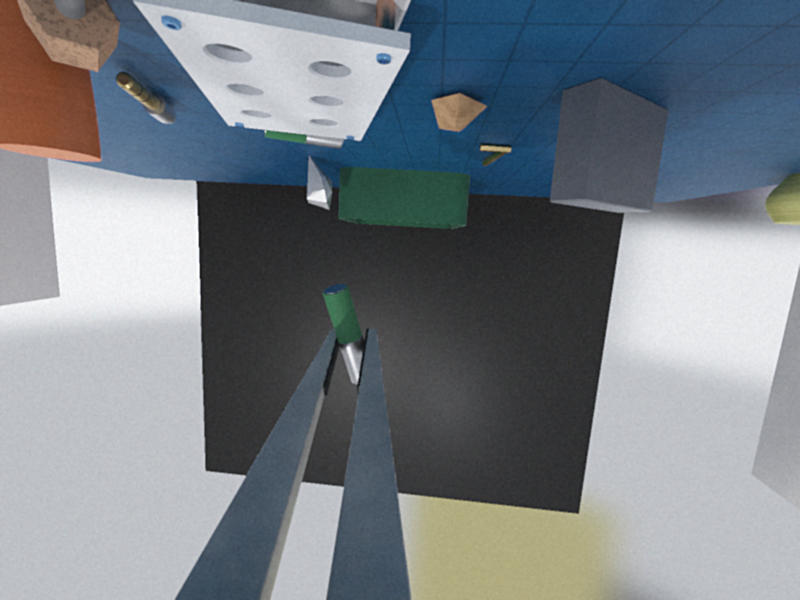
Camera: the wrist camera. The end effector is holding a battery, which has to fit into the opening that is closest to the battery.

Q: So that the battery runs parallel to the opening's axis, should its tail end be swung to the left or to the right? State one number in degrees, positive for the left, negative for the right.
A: 18

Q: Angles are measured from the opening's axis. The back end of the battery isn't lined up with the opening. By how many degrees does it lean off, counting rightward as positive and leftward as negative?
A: +18°

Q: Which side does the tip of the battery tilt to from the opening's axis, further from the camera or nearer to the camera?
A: Nearer

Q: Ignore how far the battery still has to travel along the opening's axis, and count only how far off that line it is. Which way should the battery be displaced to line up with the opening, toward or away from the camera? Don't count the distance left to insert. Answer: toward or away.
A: toward
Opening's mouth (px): (327,102)
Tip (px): (335,288)
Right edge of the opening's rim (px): (343,104)
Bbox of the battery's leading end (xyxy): [322, 283, 347, 294]
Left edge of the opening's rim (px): (310,100)
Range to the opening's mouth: 15.4 cm
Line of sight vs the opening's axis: 73°
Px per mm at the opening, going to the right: 2.9
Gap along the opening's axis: 67.7 mm
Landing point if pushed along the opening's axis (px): (340,108)
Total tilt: 21°
